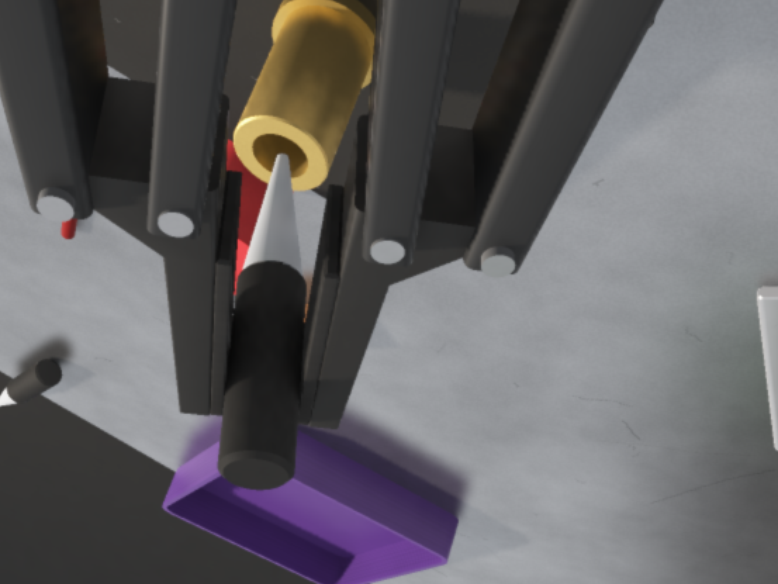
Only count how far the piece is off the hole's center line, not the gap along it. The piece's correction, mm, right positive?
-0.6 mm

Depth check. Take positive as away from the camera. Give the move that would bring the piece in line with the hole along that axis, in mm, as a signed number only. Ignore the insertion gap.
+7.7

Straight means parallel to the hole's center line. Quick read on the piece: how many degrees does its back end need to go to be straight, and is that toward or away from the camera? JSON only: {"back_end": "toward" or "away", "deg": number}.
{"back_end": "away", "deg": 9}

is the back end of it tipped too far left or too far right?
right

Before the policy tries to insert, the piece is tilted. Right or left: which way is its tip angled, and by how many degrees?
Left, 13 degrees
